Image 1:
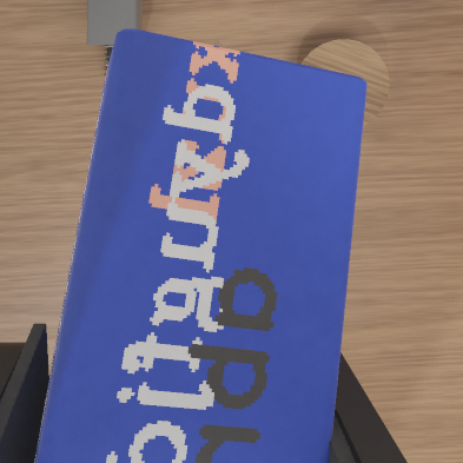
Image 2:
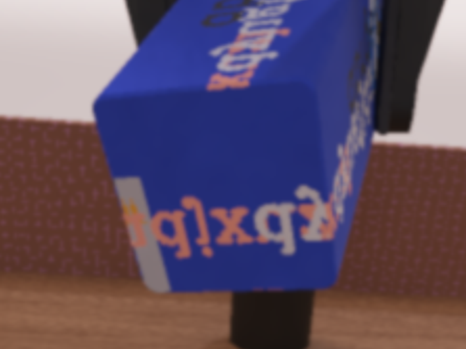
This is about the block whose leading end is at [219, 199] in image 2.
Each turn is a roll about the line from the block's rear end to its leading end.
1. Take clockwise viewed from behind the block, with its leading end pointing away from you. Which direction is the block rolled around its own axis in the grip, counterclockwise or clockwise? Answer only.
Clockwise
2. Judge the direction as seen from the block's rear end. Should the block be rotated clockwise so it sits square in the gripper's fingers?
No
